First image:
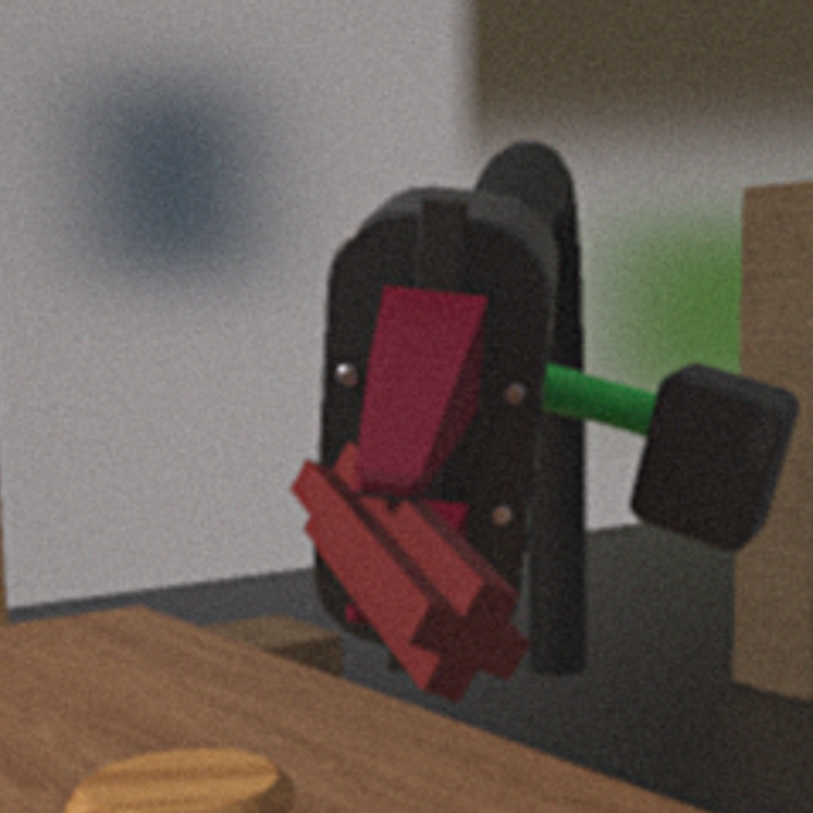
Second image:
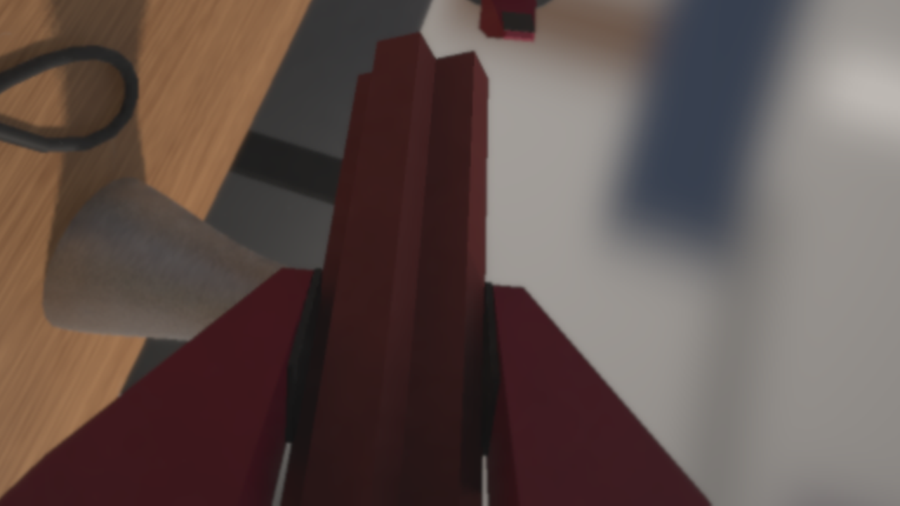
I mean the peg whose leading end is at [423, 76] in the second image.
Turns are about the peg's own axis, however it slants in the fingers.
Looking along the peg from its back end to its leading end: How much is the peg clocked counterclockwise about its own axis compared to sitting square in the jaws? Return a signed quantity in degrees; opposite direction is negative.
+26

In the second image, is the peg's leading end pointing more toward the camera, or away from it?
Away

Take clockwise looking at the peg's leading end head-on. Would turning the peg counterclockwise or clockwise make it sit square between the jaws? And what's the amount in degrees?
Counterclockwise, 26 degrees

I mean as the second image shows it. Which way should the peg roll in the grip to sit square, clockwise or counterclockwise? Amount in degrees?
Clockwise, 26 degrees

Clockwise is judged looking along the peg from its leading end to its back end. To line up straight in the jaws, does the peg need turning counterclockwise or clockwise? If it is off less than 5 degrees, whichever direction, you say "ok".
Counterclockwise
